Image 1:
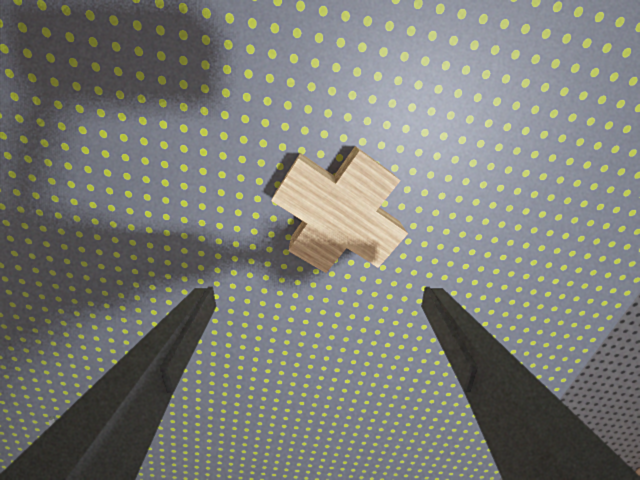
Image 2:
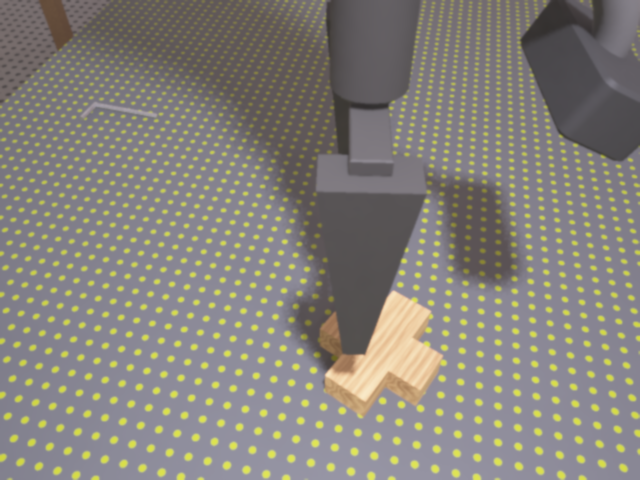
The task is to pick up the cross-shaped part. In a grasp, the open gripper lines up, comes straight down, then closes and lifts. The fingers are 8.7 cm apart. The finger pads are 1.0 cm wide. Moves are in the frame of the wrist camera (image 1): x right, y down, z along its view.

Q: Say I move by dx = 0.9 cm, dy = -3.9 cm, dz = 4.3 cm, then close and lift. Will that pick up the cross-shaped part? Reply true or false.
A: true

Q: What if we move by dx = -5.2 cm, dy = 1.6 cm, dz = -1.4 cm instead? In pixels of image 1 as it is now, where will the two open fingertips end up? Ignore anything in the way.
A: [62, 344] and [294, 344]

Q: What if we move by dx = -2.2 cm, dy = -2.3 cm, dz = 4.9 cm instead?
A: [205, 241] and [355, 241]

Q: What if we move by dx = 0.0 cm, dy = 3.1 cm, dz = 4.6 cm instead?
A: [243, 336] and [395, 335]

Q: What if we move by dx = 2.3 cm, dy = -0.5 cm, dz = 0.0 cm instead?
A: [269, 284] and [476, 284]
